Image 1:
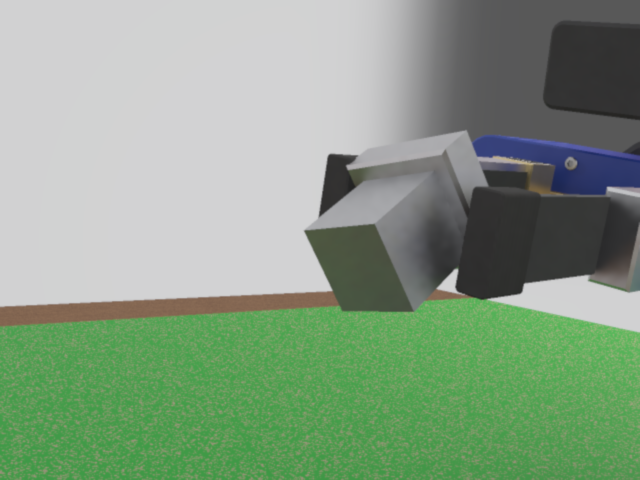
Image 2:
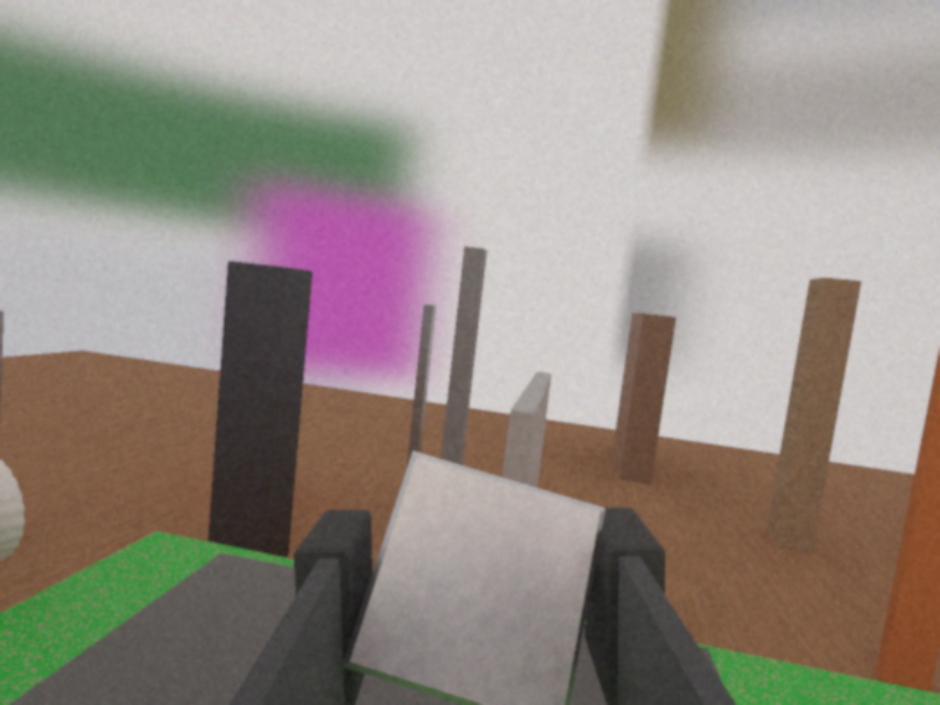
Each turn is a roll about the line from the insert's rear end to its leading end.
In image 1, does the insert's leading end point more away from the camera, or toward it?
toward

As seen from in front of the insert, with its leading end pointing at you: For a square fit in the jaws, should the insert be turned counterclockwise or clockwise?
clockwise
